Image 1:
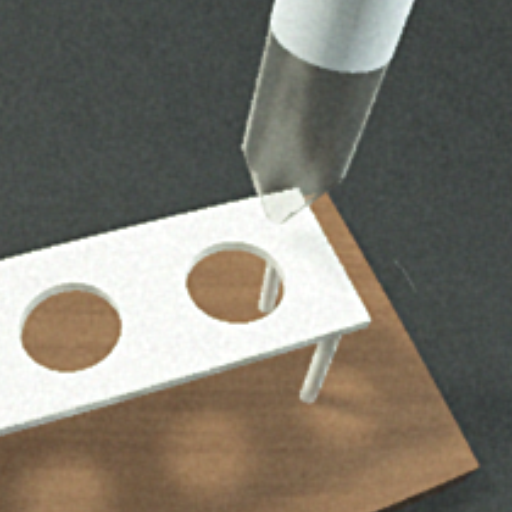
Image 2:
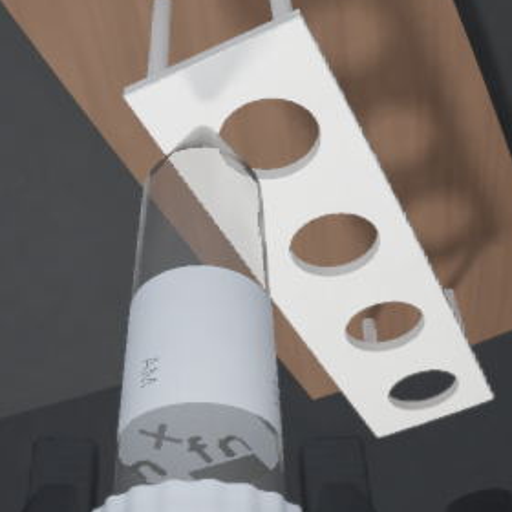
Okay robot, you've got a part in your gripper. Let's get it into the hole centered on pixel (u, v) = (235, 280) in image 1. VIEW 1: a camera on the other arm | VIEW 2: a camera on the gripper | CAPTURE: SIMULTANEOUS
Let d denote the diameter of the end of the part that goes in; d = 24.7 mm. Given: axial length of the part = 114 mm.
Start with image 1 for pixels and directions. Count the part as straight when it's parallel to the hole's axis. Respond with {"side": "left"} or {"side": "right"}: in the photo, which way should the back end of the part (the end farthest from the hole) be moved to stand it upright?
{"side": "left"}
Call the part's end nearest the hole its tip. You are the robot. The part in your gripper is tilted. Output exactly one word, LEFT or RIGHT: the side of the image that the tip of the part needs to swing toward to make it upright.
RIGHT
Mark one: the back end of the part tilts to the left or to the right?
right
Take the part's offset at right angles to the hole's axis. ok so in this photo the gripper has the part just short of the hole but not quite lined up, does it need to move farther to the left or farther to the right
farther to the left
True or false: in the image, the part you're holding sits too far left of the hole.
False
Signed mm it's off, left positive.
-7 mm
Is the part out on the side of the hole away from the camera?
Yes
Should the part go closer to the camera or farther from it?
Closer
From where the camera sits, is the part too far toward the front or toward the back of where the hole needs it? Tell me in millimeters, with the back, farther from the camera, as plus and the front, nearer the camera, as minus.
+16 mm
